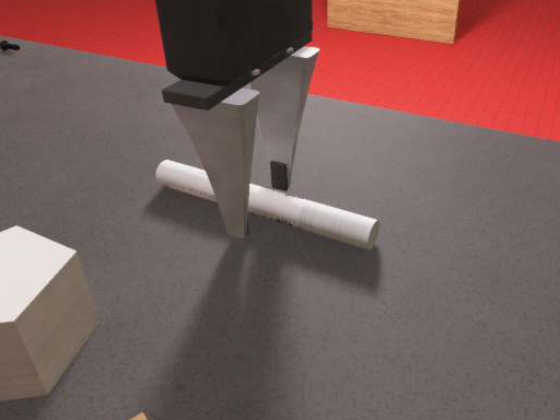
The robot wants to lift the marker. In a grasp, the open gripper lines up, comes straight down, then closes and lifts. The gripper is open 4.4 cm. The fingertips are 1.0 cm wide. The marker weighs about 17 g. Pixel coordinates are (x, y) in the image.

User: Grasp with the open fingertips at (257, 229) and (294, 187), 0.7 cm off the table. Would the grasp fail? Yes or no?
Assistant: No
